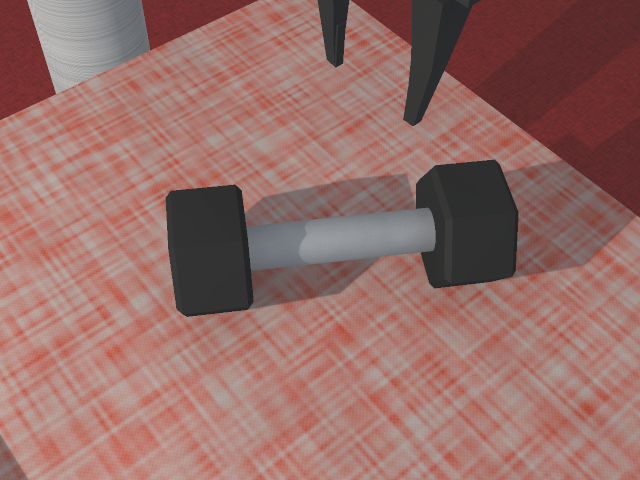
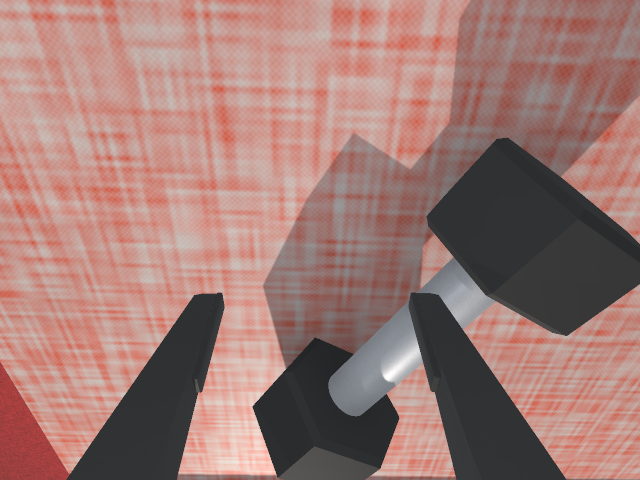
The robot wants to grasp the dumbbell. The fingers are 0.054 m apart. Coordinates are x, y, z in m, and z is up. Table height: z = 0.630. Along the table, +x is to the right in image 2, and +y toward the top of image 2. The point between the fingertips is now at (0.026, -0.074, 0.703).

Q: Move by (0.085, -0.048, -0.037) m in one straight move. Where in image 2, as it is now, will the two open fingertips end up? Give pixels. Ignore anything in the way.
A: (450, 324) and (575, 323)

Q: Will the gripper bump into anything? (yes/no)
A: yes
